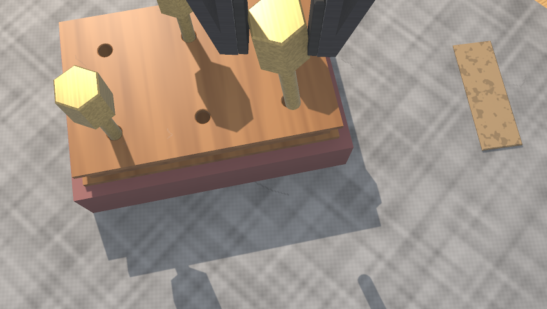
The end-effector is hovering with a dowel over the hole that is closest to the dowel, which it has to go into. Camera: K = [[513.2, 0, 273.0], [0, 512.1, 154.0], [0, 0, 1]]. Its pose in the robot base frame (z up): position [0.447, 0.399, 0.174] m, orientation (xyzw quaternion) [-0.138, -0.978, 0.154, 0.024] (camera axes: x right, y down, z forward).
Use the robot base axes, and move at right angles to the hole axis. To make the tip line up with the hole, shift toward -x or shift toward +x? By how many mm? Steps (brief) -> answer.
Move to the right ≈ -1.5 mm, along [-0.93, 0.37, 0.00]
Move further from the camera ≈ 10.9 mm, along [-0.37, -0.93, 0.00]
x: -1.5 × -0.93 + 10.9 × -0.37 = -2.6 mm
So: 2.6 mm -x
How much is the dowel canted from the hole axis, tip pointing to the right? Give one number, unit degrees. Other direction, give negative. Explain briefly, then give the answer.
Tip at (293,103)
30 mm back along its center line: (284,58)
If it were straight, that would be at (297,58)
The difference has a component of 13.5 px to the left
At about 3.71 px/mm, that's 13.5 / 3.71 = 3.6 mm
Its top leans asin(3.6 / 30) = 7° that way, so its tip points to the right
So: 7
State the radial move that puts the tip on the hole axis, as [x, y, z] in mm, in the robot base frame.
[-2.6, -10.7, 0.0]
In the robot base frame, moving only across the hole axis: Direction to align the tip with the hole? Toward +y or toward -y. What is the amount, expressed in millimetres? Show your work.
Move to the right ≈ -1.5 mm, along [-0.93, 0.37, 0.00]
Move further from the camera ≈ 10.9 mm, along [-0.37, -0.93, 0.00]
y: -1.5 × 0.37 + 10.9 × -0.93 = -10.7 mm
So: 10.7 mm -y
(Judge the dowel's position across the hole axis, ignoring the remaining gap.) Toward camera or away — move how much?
10.9 mm away from the camera.
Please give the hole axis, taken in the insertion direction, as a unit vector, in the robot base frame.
[0.00, 0.00, -1.00]
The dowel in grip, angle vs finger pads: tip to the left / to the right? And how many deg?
7° right
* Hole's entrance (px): (289,100)
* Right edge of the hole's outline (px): (296,101)
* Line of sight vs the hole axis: 24°
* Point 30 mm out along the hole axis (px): (292,62)
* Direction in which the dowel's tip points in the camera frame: [0.12, 0.31, 0.94]
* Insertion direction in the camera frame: [0.00, 0.31, 0.95]
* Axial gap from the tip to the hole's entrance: 22.4 mm
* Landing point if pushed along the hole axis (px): (290,128)
